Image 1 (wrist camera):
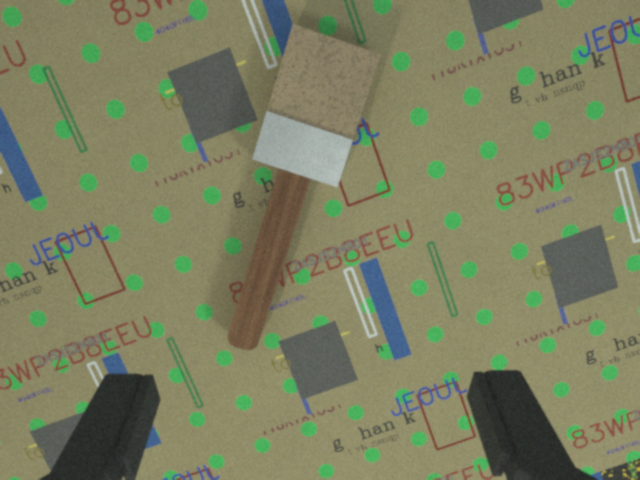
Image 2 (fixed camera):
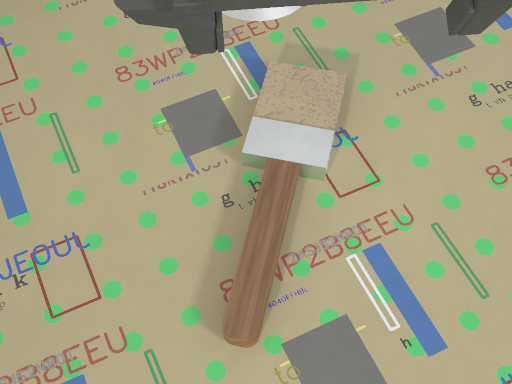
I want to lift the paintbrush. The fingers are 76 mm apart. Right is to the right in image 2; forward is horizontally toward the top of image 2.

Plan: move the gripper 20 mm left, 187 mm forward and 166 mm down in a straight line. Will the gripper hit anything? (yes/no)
yes
